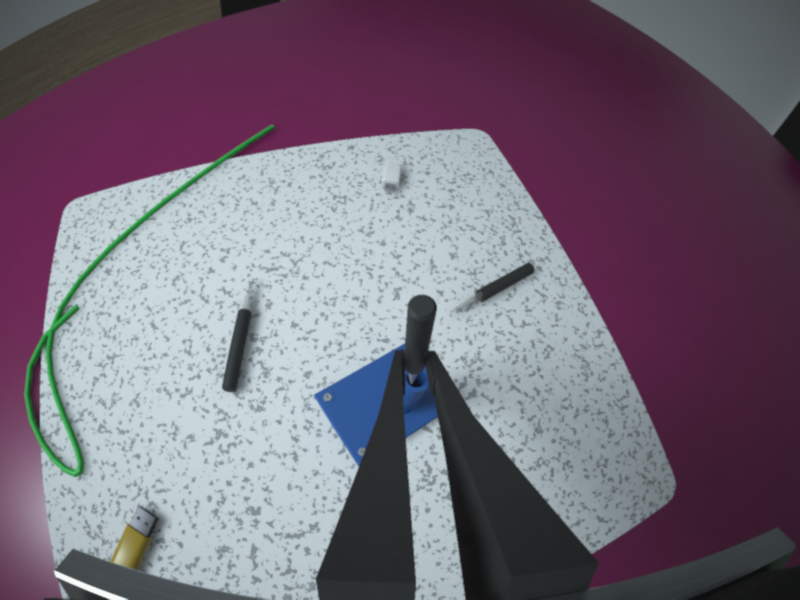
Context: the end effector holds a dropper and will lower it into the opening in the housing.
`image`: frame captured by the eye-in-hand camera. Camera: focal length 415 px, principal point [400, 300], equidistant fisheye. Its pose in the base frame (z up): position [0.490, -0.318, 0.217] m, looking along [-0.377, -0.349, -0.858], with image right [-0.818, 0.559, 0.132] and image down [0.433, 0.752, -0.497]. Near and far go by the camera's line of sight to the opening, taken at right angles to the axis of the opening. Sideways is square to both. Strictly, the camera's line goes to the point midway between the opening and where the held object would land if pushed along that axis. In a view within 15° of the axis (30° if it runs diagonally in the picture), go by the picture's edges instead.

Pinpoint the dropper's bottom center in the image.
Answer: [411, 382]
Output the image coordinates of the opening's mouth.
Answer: [416, 378]
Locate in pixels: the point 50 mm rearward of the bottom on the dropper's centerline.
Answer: [418, 336]
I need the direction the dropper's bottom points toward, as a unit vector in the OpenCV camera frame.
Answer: [-0.02, 0.48, 0.88]
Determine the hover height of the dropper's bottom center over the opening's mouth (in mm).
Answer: 2 mm
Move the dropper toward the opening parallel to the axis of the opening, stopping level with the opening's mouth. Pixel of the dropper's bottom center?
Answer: [411, 383]
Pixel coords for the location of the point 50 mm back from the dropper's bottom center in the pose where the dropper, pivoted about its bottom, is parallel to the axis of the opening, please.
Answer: [435, 334]
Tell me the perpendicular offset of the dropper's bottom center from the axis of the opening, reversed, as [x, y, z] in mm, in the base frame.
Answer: [-3.5, -0.9, 0.0]
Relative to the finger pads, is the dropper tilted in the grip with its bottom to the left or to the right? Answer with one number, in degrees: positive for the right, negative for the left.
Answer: 0
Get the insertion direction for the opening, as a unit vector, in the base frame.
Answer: [0.00, 0.00, -1.00]
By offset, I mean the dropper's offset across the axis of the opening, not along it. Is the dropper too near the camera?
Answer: Yes
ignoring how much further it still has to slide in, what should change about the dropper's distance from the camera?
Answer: make it farther
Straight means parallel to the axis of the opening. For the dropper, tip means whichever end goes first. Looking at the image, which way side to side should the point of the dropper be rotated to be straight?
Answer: Left
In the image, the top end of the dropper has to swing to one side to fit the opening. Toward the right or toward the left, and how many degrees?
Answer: Toward the right, 5°
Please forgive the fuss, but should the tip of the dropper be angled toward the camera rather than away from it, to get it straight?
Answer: Yes
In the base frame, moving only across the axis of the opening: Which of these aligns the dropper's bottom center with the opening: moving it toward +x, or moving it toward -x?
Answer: -x
